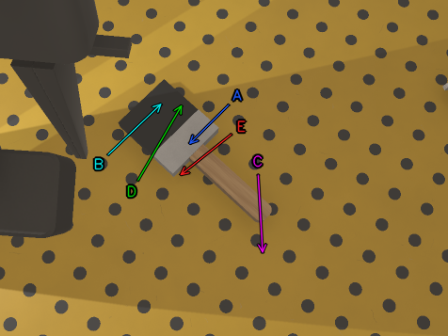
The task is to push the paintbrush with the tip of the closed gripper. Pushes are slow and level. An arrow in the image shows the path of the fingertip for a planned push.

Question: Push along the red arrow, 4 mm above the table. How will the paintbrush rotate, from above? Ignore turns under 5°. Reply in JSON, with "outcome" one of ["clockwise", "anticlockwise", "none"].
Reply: {"outcome": "clockwise"}
